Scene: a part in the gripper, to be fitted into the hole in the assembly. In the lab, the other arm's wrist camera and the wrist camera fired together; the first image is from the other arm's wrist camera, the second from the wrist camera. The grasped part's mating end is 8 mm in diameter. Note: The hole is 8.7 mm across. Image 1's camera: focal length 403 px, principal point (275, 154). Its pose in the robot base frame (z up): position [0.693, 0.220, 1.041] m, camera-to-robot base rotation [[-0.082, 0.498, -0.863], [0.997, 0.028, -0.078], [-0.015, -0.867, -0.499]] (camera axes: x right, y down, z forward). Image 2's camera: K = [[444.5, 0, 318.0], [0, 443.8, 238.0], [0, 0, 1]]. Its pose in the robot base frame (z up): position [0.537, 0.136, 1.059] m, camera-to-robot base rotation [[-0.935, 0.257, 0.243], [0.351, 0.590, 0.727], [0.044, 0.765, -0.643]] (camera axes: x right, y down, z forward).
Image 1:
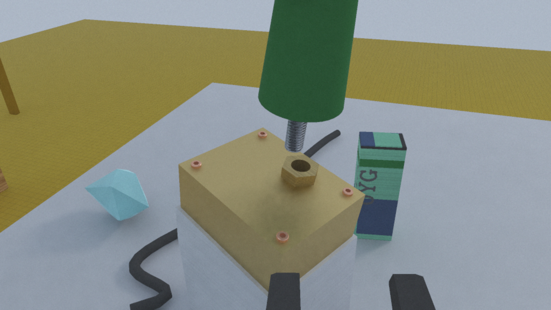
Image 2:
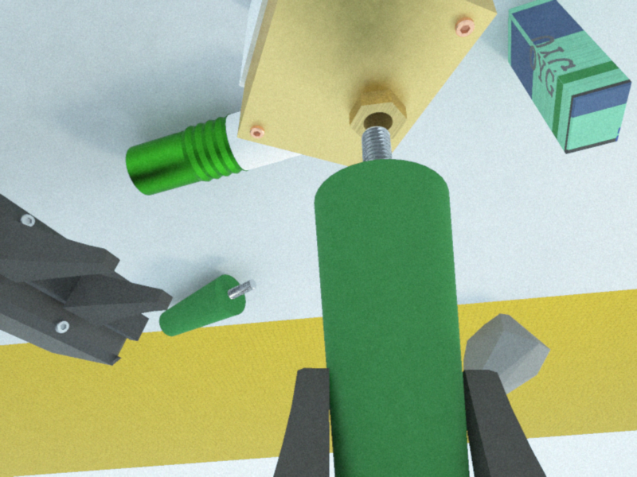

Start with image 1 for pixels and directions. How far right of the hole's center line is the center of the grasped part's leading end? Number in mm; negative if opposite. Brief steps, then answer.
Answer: Tip at (293, 147), hole at (300, 165)
Gap along the axis ≈ 9.0 mm
Pushed straight in, it lands at (290, 164)
Its miss has a component of 9.9 px left
Scale that way ≈ 2.31 px/mm
Offset = 9.9 / 2.31 = 4.3 mm
Final answer: -4.3
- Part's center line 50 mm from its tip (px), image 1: (311, 31)
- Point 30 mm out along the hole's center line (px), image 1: (311, 105)
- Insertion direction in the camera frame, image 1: [-0.10, 0.80, 0.59]
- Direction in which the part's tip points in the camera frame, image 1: [-0.10, 0.80, 0.59]
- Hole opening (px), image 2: (378, 123)
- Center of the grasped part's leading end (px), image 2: (375, 135)
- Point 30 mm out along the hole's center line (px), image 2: (384, 206)
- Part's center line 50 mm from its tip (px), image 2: (388, 303)
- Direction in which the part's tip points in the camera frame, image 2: [0.01, -0.85, 0.52]
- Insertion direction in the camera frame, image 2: [0.01, -0.85, 0.52]
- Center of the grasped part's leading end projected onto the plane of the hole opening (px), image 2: (373, 112)

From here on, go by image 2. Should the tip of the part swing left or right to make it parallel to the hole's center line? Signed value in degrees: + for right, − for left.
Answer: 0
